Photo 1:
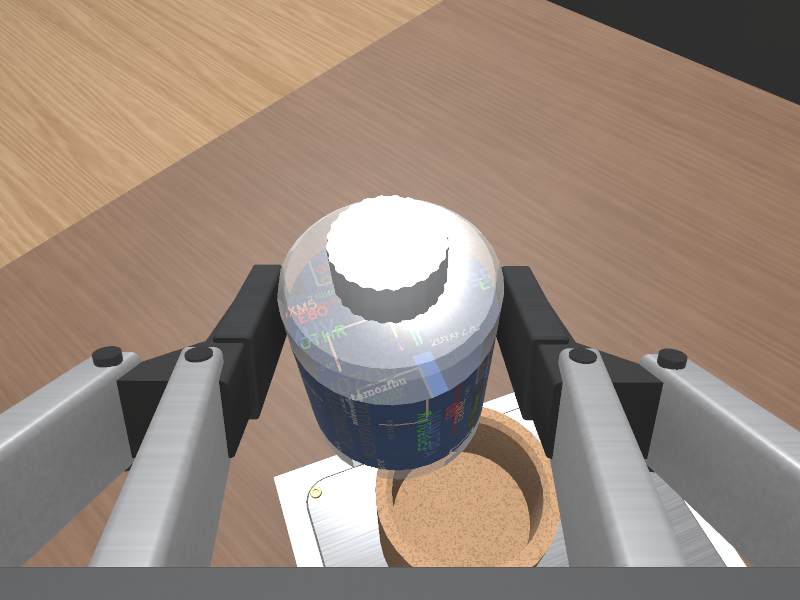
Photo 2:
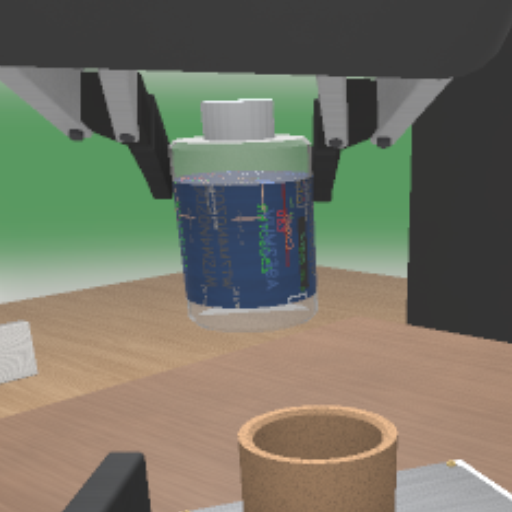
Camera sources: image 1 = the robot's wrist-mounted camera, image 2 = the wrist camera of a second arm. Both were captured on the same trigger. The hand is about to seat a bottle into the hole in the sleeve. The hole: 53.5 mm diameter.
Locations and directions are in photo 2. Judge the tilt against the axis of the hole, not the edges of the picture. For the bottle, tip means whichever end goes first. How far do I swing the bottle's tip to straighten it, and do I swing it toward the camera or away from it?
2°, toward the camera
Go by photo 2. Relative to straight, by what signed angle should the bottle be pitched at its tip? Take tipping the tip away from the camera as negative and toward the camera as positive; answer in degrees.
+2°
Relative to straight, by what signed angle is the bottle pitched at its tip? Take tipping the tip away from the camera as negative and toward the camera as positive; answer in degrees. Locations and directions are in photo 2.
-2°
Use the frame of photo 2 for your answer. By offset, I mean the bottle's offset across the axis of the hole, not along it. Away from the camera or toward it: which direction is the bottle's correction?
Toward the camera.
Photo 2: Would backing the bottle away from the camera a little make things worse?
Yes
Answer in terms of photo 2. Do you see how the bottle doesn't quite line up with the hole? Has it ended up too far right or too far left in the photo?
It's ended up too far left.
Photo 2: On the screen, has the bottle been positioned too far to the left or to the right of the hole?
It has been positioned too far to the left.
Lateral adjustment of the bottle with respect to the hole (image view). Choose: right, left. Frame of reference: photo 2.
Right
